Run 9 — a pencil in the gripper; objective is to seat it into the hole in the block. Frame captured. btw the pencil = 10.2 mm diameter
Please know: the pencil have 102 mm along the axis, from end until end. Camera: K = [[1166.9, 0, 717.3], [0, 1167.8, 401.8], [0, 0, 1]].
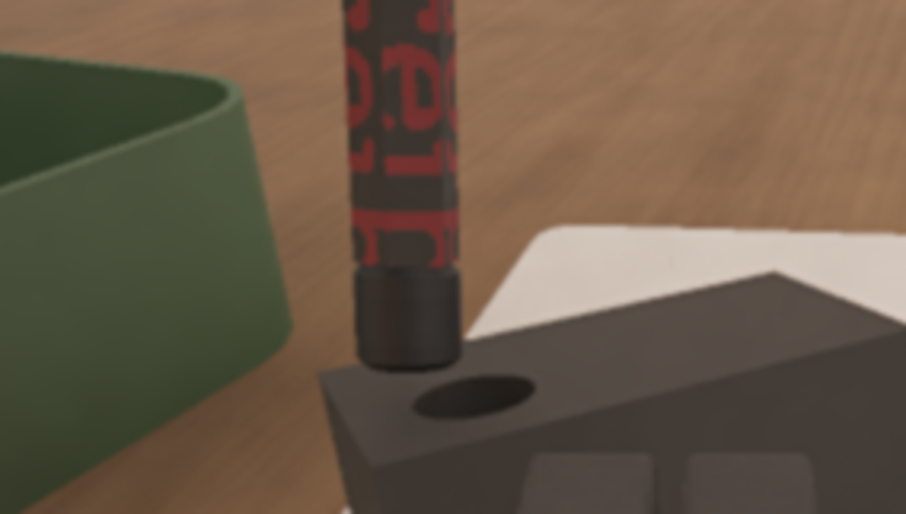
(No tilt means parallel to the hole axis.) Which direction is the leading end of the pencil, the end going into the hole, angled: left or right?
left
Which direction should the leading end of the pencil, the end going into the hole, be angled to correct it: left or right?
right
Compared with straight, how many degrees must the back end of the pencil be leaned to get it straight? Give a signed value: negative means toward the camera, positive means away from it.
-5.9°
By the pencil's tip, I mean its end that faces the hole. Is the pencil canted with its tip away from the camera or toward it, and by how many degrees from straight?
Tip toward the camera, 5.9°
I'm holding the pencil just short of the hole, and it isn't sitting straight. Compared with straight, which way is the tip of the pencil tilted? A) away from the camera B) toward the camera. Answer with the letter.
B
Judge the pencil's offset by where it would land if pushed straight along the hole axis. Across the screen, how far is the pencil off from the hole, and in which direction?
5.5 mm to the left
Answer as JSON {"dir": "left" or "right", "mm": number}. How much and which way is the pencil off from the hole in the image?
{"dir": "left", "mm": 5.5}
